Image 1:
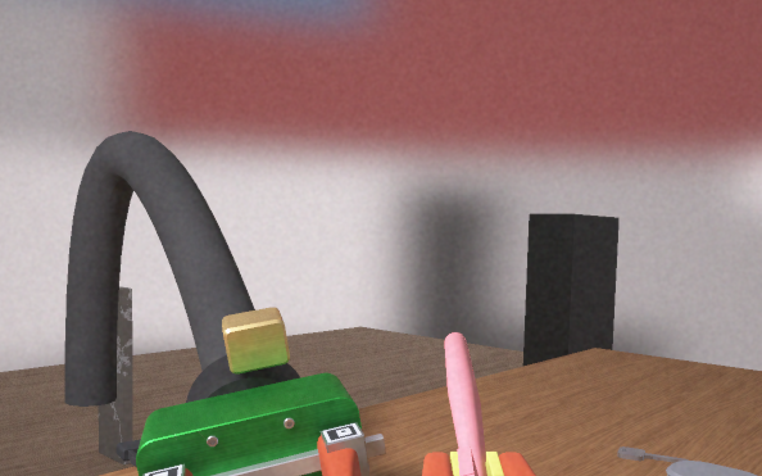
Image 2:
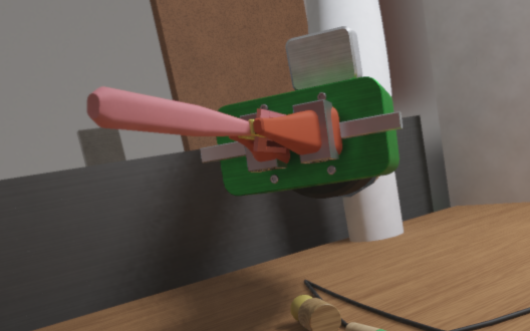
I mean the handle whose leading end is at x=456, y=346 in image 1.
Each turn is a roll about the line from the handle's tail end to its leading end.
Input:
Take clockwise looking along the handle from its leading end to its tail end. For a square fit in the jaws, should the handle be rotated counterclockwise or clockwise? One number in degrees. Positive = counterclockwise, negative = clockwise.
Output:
16

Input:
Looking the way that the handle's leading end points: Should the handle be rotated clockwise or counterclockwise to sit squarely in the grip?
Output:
Clockwise
